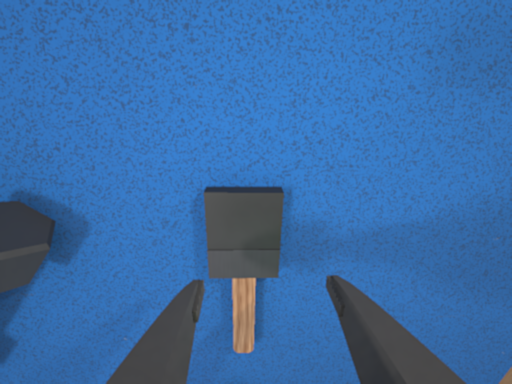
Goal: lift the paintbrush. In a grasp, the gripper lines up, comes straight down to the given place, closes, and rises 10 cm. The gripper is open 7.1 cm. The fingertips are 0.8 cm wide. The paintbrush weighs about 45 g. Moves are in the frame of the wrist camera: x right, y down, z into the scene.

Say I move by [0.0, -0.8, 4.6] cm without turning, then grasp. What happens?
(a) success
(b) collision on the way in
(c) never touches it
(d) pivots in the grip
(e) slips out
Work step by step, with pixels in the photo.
Open fingertips: [217, 251] and [308, 248]
Their height above the table: 0.5 cm
Way in: a finger hits the paintbrush at [213, 253].
Answer: b
